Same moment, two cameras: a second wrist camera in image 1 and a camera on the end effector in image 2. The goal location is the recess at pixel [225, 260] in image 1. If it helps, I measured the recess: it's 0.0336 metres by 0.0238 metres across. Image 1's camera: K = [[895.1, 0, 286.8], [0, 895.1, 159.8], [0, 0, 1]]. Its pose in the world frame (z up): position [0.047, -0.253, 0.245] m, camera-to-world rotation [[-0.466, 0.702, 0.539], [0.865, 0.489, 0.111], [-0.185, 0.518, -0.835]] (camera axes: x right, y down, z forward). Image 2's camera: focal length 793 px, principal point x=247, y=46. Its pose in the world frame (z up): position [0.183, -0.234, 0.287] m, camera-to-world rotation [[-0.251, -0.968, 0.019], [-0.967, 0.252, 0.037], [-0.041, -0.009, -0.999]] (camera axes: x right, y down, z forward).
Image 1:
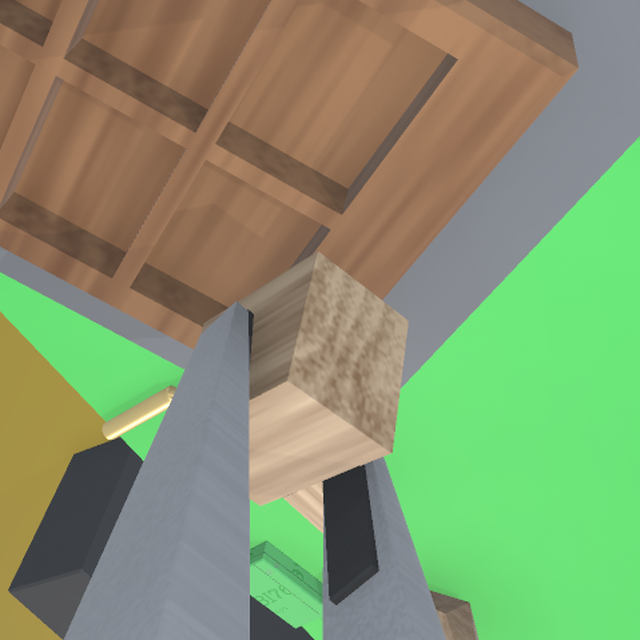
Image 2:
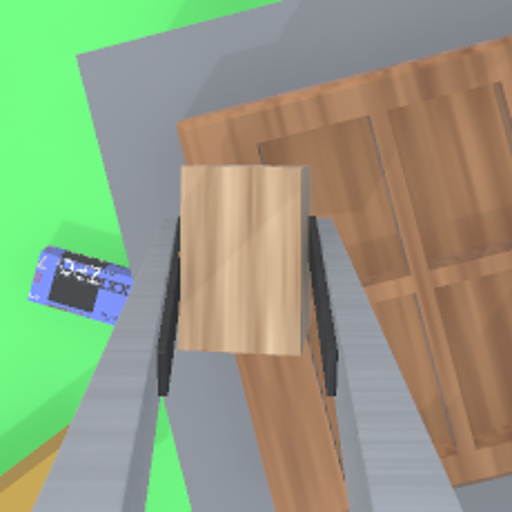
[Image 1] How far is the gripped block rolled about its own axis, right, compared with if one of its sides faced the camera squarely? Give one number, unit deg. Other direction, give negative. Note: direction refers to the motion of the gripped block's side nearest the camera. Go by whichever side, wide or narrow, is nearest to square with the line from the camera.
+33
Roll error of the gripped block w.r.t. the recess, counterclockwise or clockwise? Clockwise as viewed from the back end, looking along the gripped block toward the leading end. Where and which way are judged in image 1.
clockwise
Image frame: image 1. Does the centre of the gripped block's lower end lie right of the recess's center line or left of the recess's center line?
right
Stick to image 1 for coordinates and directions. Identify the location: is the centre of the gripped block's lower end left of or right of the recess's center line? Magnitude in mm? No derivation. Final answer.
16 mm right
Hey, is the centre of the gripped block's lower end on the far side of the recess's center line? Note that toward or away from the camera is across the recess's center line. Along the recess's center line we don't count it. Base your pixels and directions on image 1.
yes
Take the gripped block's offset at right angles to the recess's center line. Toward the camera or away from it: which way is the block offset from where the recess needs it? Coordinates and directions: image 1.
Away
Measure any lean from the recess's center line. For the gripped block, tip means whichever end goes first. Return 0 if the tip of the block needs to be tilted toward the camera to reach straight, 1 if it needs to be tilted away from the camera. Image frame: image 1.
1
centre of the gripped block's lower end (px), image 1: x=302, y=321
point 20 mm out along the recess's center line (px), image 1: x=194, y=338
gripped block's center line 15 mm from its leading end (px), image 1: x=285, y=395
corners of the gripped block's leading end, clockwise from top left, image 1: x=204, y=322, x=318, y=250, x=408, y=320, x=289, y=382
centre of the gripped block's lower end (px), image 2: x=258, y=242
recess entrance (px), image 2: x=333, y=209
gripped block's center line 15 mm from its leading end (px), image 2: x=247, y=251
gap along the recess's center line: 6 mm
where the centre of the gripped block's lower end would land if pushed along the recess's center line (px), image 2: x=259, y=235
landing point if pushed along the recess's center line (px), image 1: x=308, y=298
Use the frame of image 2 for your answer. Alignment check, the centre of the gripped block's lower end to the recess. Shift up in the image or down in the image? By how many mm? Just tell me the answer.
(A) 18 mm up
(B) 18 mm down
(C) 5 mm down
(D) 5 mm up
D
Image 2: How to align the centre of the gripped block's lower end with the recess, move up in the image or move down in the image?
up
